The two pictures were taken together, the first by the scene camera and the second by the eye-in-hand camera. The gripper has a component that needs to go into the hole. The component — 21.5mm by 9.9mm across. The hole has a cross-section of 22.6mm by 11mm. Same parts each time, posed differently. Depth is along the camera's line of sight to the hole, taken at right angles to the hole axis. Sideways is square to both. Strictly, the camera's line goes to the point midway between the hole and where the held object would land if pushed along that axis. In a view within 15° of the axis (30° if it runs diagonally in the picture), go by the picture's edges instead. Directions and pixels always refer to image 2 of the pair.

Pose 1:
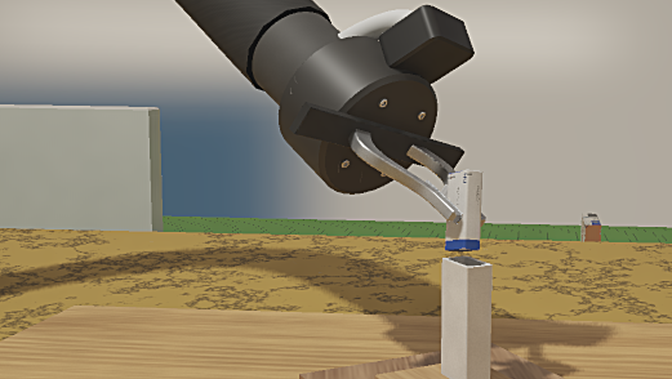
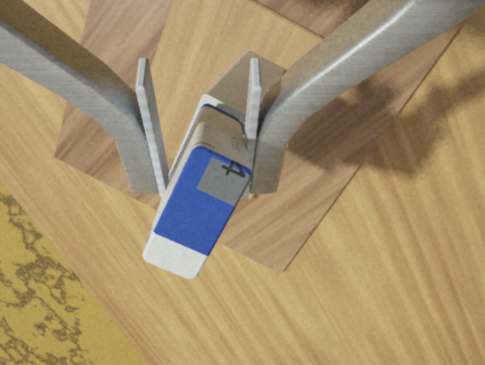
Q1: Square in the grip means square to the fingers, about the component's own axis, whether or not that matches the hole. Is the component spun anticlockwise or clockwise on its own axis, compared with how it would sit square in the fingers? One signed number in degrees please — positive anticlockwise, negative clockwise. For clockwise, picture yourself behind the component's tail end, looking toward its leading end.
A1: -26

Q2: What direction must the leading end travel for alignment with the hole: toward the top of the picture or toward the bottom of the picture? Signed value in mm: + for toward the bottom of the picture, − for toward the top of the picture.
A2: 2.9

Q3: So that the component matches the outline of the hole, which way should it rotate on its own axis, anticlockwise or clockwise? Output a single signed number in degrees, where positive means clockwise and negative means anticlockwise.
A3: -1

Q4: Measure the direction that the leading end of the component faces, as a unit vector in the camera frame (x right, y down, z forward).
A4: [0.00, -0.40, 0.92]

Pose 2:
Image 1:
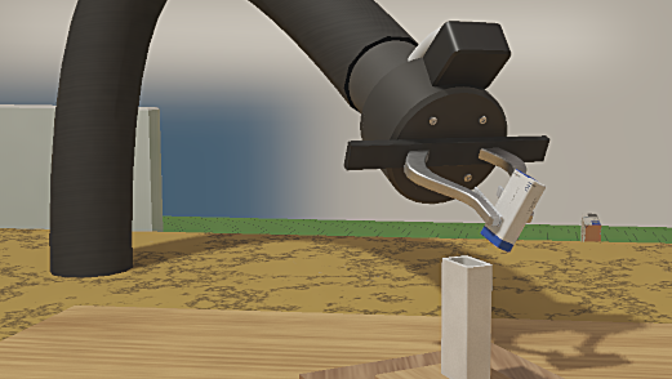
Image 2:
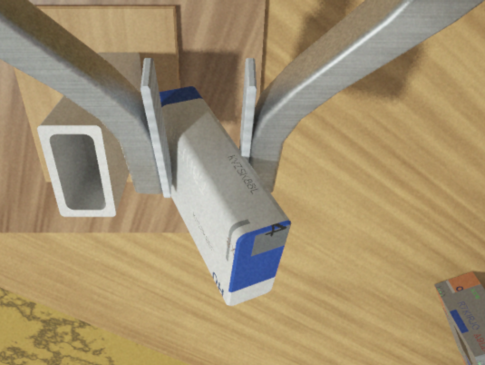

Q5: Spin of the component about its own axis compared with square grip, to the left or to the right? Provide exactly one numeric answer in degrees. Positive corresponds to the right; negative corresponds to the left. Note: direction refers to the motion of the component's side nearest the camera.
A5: 4

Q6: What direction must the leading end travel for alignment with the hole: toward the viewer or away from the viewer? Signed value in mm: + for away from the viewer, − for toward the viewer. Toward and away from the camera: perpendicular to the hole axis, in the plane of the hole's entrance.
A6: 24.4

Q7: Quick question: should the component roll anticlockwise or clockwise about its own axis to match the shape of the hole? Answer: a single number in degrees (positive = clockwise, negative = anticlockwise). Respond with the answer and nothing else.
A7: -1

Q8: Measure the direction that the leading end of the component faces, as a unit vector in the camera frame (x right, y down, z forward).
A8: [-0.41, -0.71, 0.58]

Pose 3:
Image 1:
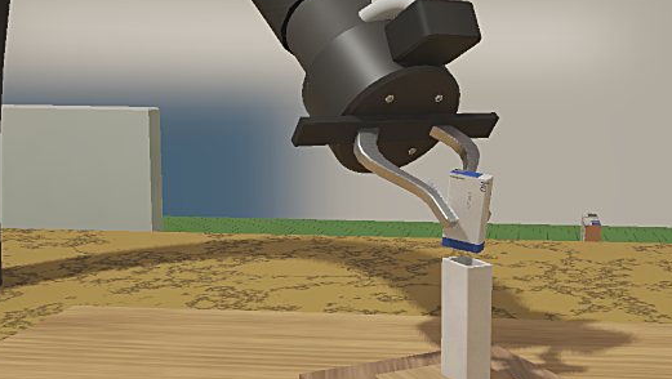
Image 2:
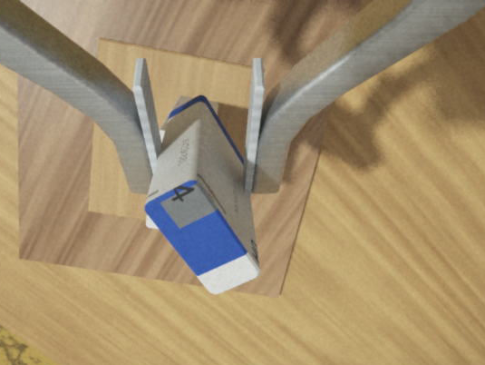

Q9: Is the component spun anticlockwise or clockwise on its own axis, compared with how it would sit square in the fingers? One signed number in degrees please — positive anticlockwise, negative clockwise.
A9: 30

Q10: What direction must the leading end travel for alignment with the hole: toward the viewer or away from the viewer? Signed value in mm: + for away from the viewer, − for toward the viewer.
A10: 14.1

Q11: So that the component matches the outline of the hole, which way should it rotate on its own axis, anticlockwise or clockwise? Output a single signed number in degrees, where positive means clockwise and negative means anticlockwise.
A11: 40

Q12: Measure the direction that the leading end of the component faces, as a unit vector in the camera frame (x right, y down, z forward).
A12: [0.00, -0.55, 0.84]

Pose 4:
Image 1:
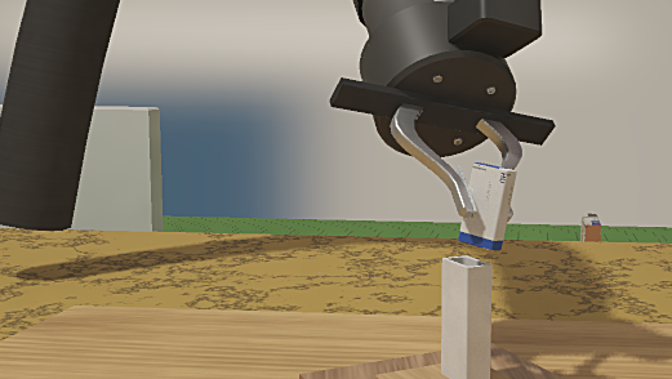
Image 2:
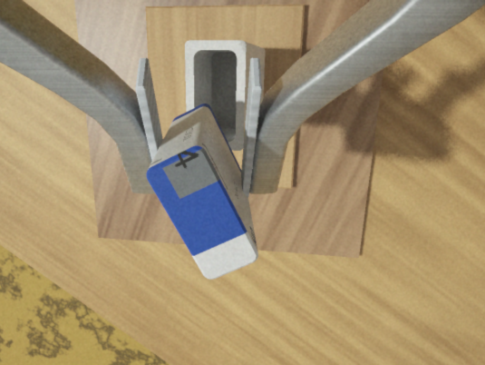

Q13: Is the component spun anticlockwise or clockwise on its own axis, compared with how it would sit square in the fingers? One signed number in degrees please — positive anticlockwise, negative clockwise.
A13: 26

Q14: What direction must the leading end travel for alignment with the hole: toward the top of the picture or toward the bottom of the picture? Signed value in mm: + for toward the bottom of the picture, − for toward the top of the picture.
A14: -11.7

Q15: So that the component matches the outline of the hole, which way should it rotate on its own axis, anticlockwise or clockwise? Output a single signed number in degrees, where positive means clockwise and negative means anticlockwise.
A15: 26

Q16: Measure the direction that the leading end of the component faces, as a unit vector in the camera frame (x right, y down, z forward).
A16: [0.00, -0.40, 0.92]

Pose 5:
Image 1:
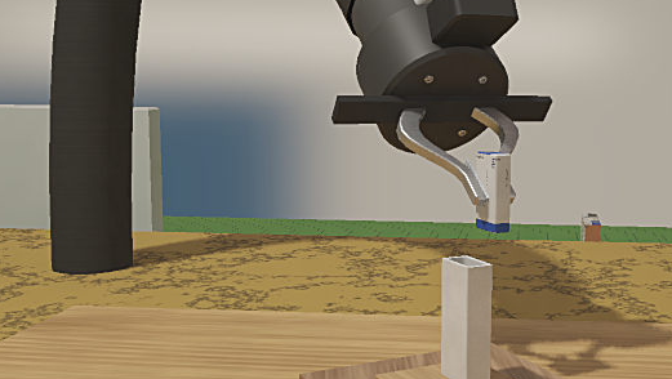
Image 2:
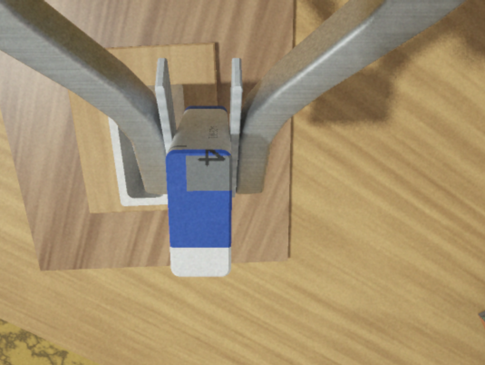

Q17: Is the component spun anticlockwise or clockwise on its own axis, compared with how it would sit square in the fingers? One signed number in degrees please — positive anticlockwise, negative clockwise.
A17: 0

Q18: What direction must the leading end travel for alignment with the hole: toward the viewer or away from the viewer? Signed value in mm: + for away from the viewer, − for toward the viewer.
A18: 13.1

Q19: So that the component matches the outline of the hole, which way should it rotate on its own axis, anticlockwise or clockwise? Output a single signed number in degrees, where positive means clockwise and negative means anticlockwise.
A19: -3

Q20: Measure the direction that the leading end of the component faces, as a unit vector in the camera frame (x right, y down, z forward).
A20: [0.00, -0.40, 0.92]

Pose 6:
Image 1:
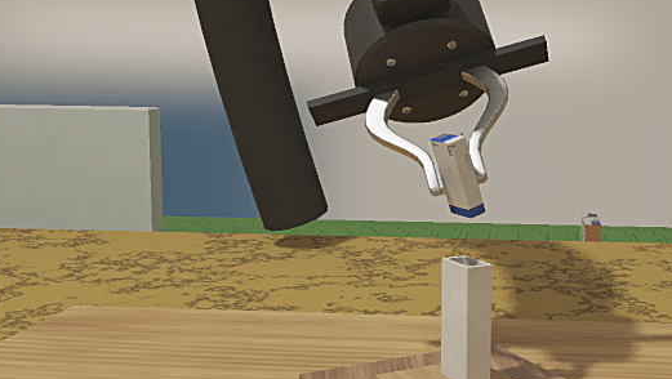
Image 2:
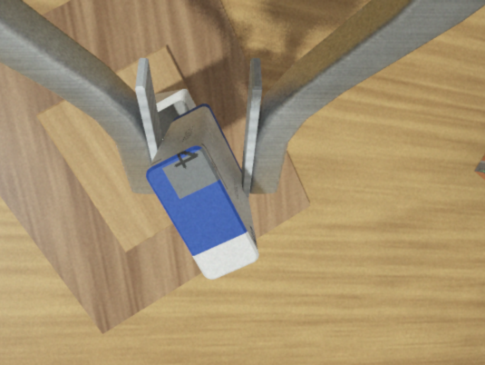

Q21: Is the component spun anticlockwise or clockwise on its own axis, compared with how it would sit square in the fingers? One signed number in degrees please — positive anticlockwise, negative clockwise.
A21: 27

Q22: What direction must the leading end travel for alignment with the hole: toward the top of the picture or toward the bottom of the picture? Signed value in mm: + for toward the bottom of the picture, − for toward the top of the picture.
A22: -0.2

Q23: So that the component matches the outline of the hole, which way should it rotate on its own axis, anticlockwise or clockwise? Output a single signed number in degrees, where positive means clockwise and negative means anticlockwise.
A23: 0

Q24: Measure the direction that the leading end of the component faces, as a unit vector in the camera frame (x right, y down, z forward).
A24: [0.00, -0.40, 0.92]
